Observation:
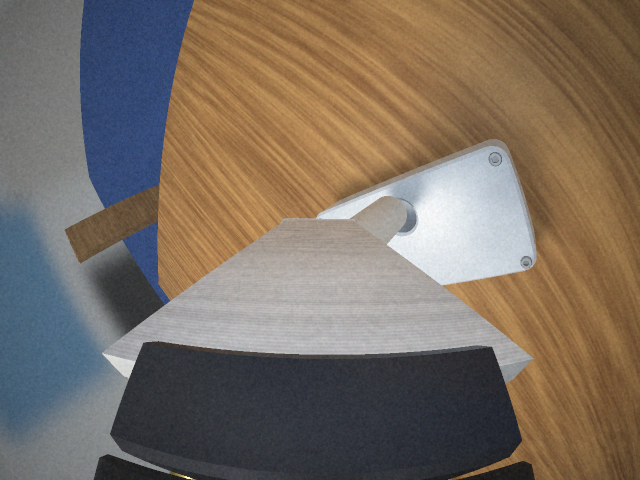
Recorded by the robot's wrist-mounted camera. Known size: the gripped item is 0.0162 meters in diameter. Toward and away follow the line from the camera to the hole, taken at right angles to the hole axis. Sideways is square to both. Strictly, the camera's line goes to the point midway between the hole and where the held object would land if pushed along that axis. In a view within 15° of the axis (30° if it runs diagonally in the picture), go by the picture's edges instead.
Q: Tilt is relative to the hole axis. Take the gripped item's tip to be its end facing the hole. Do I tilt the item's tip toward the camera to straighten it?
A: Yes.

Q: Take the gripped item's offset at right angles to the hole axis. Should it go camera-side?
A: No.

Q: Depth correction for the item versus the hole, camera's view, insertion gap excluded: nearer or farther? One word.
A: farther

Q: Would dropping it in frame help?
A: Yes

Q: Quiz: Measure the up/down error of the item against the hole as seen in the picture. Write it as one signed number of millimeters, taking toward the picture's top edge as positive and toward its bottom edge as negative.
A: +4 mm
